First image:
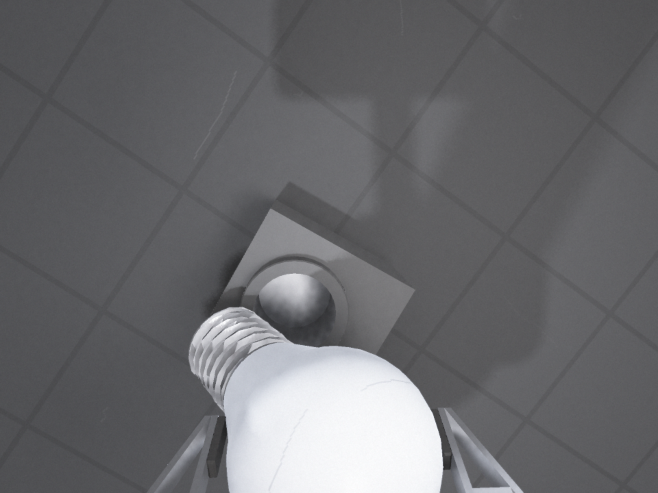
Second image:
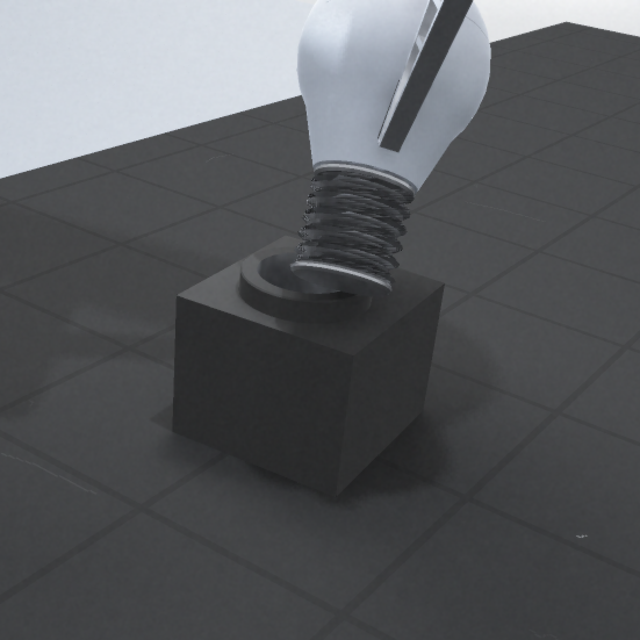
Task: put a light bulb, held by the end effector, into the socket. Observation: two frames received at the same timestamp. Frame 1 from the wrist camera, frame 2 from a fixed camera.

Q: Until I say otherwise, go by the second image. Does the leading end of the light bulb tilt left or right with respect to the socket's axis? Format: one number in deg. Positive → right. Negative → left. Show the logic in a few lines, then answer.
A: Leading end at [340, 283]
50 mm back along its center line: [388, 84]
If it were straight, that would be at [364, 72]
The difference has a component of 28.2 px right
At about 4.35 px/mm, that's 28.2 / 4.35 = 6.5 mm
Its tail end leans asin(6.5 / 50) = 7° that way, so its leading end points left
Final answer: -7
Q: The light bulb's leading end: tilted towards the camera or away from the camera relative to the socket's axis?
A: towards
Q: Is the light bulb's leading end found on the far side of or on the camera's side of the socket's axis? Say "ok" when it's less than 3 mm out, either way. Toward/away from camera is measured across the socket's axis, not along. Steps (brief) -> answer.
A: The second image: leading end at [340, 283], socket at [307, 272]
The first image: leading end at [227, 344], socket at [294, 314]
Let g be the gap along the axis, d the offset away from the second image's camera, and s the offset to the right in the second image
s ≈ 8.5 mm
In the second image it looks -1.9 mm out along the axis: 0.92 g + 0.39 d - 0.01 s = -1.9
In the first image it looks -20.6 mm across the axis (right is positive): 1.0 d - 0.05 s = -20.6
Solving: g = 6.6 mm, d = -20.2 mm
Final answer: camera's side
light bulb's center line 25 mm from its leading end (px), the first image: [267, 385]
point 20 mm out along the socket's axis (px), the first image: [294, 335]
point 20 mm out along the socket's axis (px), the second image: [314, 198]
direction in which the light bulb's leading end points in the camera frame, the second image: [-0.23, 0.97, -0.03]
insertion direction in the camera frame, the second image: [-0.09, 0.85, 0.51]
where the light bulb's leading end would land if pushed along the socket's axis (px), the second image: [337, 308]
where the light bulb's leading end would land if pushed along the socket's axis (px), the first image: [229, 337]
